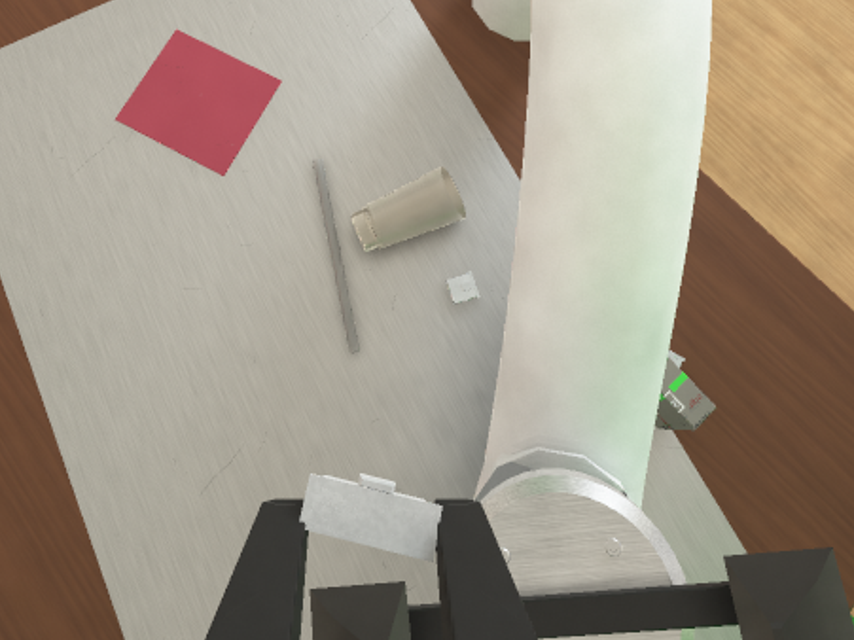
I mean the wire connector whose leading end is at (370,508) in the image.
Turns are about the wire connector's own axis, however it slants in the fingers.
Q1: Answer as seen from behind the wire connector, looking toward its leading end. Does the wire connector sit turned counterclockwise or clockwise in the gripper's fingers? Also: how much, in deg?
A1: Clockwise, 13°
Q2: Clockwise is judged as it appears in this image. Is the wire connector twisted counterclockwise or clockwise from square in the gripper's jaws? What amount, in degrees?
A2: Clockwise, 13°
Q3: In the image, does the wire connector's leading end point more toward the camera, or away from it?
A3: Away
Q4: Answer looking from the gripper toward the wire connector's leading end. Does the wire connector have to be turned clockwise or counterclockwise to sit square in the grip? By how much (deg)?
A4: Counterclockwise, 13°
